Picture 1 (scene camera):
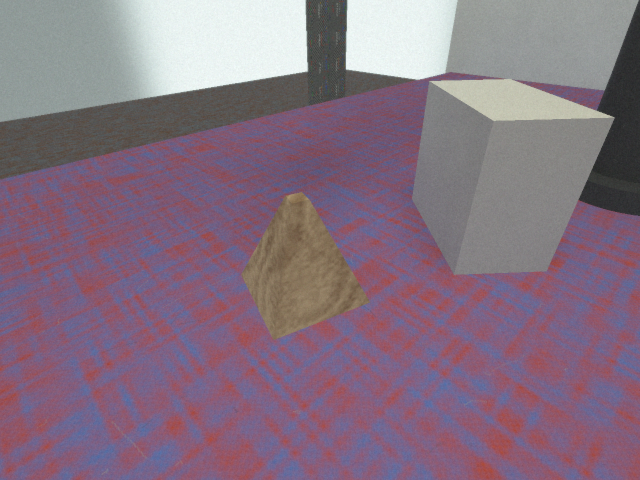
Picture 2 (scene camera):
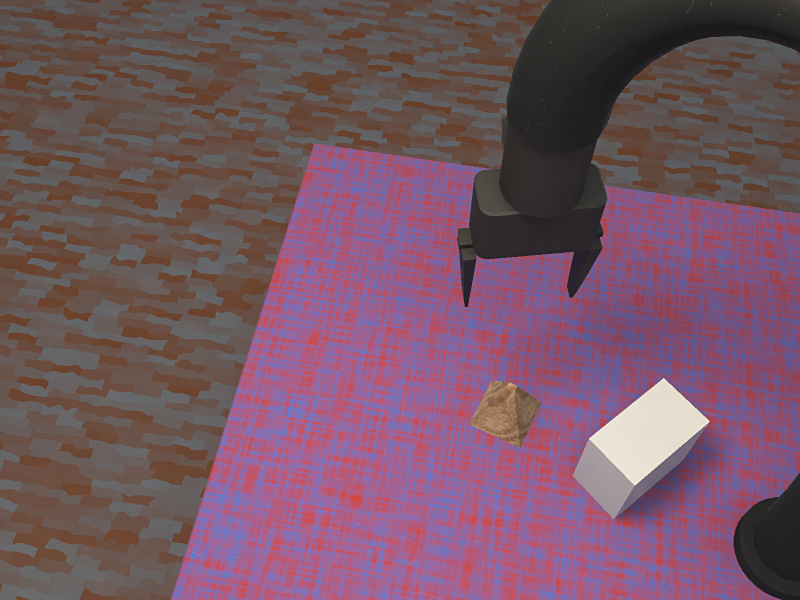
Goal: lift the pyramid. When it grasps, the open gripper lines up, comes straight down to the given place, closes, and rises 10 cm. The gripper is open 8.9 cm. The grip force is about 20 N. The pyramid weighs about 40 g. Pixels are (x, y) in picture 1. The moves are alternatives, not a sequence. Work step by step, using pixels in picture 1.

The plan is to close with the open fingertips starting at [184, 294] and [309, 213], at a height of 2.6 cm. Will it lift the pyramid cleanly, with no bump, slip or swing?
Way in: clear.
The fingers overlap it by 1.6 cm from their tips.
They meet a corner or a slope.
That's too steep for friction to hold.
Answer: No.

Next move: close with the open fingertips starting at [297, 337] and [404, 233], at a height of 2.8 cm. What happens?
Way in: clear.
Between the pads: nothing. They close 1.0 cm to the side of it.
Answer: The fingers miss it, and close on air.
